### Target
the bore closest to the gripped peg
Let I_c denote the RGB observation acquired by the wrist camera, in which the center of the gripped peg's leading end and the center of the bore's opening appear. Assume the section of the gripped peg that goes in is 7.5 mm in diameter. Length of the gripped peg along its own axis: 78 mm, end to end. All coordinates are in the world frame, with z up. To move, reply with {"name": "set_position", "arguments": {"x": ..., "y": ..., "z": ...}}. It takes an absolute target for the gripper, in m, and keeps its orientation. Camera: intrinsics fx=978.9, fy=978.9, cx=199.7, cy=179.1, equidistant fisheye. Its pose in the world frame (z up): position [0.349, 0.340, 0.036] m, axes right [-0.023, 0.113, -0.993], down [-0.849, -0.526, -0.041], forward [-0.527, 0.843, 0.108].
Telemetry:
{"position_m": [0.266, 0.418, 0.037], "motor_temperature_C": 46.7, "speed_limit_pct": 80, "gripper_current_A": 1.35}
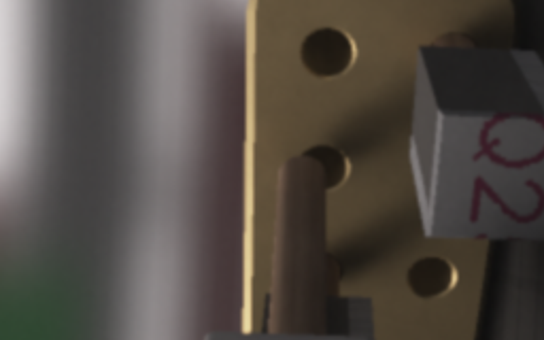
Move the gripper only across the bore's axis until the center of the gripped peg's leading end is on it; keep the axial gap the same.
{"name": "set_position", "arguments": {"x": 0.266, "y": 0.418, "z": 0.034}}
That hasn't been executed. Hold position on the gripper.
{"name": "set_position", "arguments": {"x": 0.266, "y": 0.418, "z": 0.037}}
